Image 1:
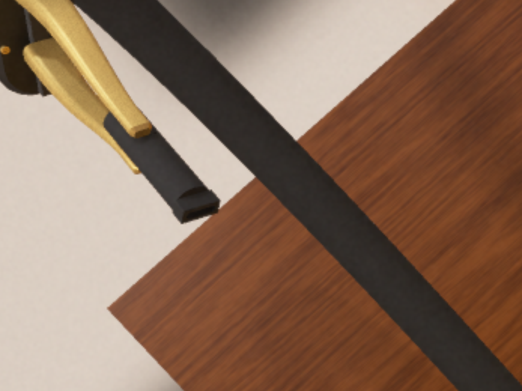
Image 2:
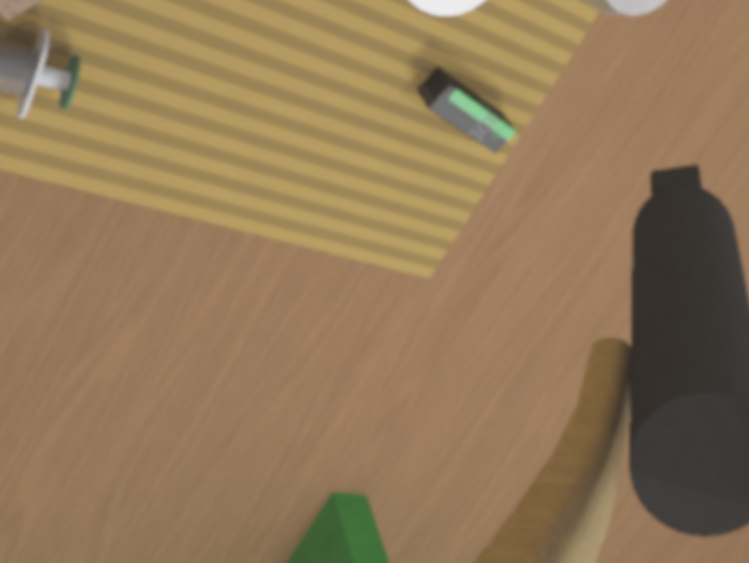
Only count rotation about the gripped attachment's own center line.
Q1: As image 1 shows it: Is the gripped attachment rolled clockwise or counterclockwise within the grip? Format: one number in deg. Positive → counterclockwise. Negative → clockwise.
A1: -9

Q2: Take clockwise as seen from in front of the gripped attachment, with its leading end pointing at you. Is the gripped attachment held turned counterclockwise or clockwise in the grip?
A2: clockwise
